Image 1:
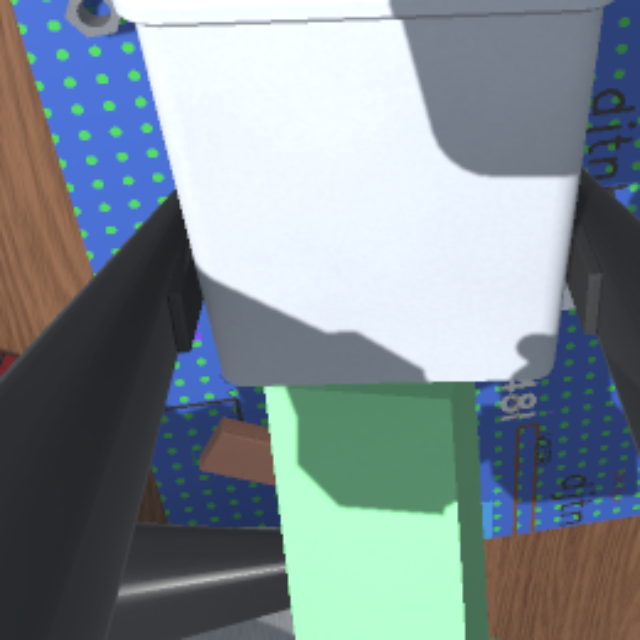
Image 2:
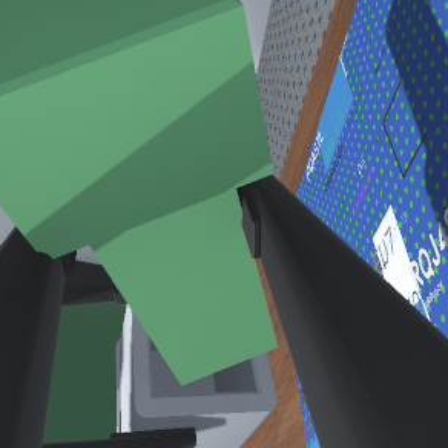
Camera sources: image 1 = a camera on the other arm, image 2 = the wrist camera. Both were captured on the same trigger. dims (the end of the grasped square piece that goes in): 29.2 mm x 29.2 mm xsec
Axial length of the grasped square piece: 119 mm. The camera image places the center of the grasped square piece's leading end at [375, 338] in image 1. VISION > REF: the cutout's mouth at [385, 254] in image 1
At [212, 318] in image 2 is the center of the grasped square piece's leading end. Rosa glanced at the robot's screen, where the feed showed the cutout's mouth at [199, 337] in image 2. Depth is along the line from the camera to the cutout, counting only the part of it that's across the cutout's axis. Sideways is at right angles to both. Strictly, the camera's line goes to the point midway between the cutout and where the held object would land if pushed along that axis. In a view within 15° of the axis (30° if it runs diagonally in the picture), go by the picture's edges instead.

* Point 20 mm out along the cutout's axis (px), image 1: [389, 335]
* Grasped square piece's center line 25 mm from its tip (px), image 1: [386, 464]
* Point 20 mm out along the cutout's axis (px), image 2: [210, 311]
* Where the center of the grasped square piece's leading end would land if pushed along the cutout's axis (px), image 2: [200, 345]
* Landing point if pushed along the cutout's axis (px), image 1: [369, 254]

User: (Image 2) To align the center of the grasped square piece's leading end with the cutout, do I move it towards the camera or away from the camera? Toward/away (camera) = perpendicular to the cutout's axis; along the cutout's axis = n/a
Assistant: Away

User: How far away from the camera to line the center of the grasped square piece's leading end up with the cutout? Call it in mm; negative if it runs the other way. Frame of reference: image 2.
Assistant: 2.0

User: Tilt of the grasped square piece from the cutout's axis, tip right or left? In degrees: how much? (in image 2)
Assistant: 19.4° right

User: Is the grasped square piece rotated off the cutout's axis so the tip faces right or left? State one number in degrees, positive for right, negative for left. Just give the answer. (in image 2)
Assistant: 19.4

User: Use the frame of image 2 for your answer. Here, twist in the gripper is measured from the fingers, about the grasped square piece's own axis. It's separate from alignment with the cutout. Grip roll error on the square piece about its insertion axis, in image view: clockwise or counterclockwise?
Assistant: counterclockwise

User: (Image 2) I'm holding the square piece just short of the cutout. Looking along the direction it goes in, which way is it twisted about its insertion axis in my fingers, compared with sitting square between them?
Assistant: Counterclockwise

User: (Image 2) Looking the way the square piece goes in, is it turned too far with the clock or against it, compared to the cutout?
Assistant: Against it

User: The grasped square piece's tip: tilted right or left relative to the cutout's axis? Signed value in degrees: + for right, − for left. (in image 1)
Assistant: -1.2

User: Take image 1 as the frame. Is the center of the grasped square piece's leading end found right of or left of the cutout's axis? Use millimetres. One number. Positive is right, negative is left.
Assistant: -2.5
